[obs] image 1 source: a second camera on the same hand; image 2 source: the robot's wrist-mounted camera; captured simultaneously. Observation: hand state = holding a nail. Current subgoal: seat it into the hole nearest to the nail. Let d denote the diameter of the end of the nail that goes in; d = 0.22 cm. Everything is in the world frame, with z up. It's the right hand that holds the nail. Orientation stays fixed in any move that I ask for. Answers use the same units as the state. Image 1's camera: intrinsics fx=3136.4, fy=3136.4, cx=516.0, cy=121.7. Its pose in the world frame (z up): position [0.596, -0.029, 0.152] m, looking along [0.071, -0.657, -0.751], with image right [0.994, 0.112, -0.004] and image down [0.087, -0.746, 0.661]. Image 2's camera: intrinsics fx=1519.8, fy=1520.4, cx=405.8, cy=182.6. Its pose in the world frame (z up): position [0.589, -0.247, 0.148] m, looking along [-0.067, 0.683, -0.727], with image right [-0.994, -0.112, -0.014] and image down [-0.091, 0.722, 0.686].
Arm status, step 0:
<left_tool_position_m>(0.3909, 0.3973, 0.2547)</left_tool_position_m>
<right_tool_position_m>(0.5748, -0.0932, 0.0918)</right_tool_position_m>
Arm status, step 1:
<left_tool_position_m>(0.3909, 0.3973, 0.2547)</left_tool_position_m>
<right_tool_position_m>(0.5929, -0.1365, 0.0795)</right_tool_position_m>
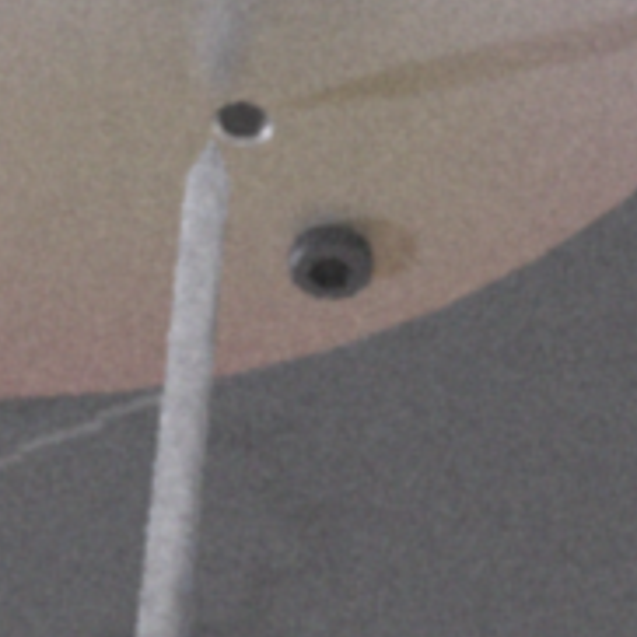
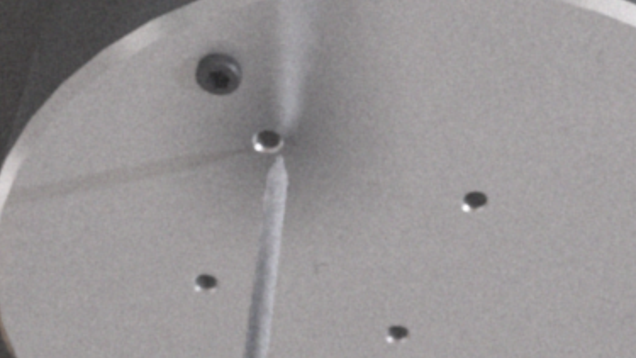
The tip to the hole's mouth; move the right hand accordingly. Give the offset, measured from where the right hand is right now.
(0.0014, -0.0002, -0.0018)
